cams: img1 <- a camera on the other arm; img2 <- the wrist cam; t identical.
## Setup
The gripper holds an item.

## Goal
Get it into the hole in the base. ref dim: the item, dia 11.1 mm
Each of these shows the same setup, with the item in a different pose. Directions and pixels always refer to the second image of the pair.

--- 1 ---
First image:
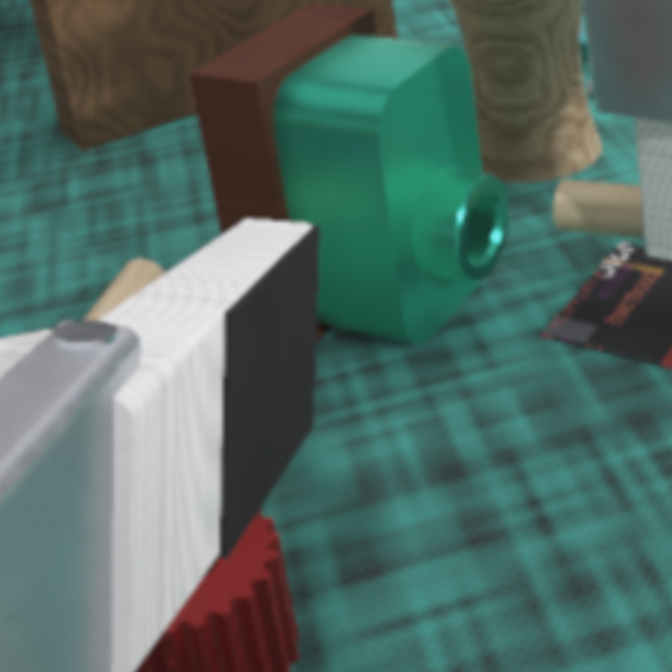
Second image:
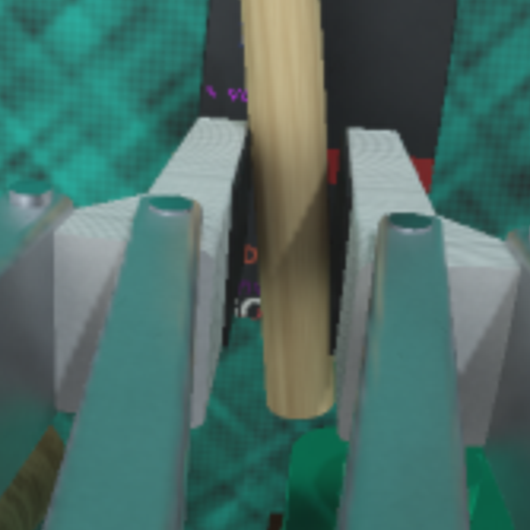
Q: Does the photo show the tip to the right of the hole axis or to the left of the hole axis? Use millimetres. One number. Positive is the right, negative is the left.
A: -20
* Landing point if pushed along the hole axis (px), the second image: [295, 441]

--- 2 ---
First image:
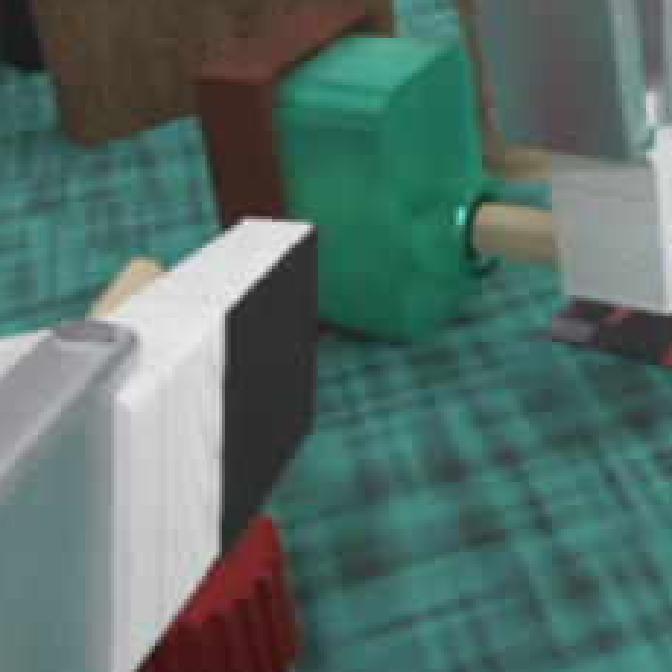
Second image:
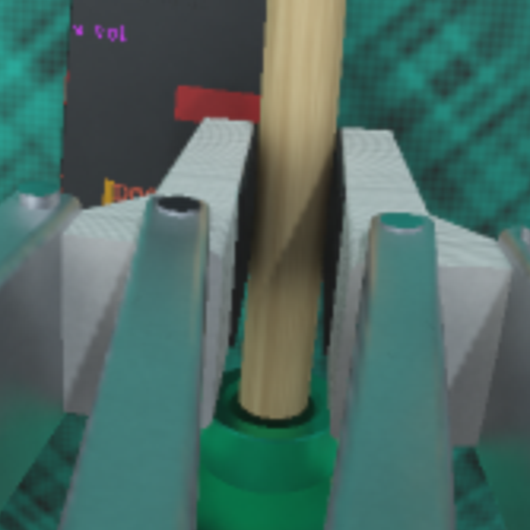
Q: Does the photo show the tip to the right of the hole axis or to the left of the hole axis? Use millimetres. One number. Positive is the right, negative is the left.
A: 0
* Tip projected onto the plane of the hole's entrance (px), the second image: [273, 400]

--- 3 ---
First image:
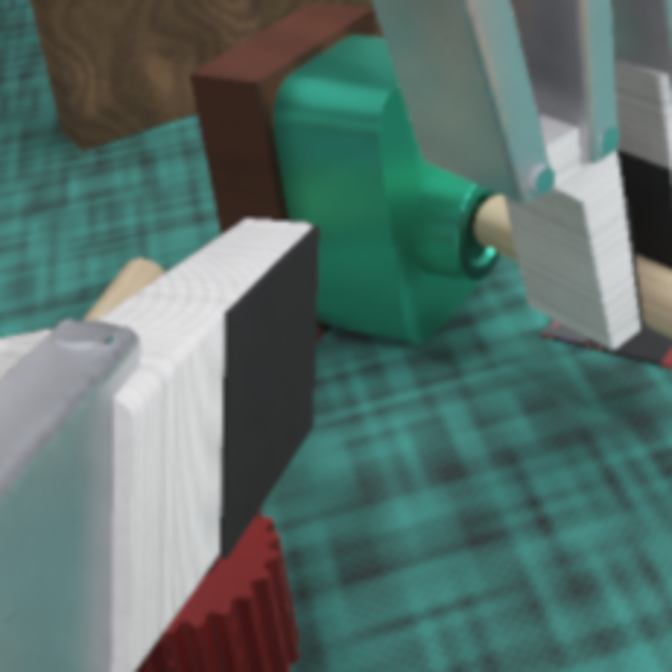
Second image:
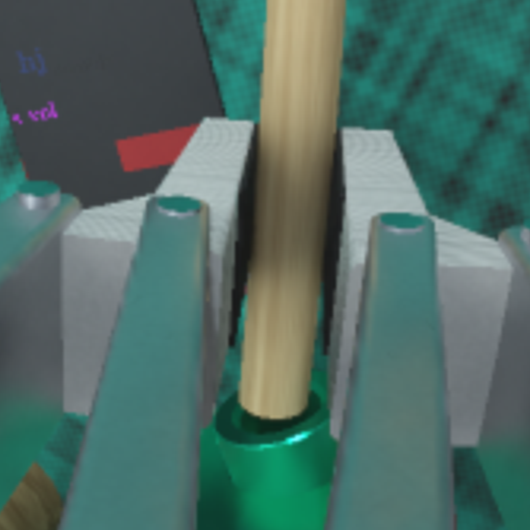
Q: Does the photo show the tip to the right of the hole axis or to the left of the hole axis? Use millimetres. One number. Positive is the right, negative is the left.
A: 0
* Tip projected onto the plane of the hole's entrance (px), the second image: [278, 413]
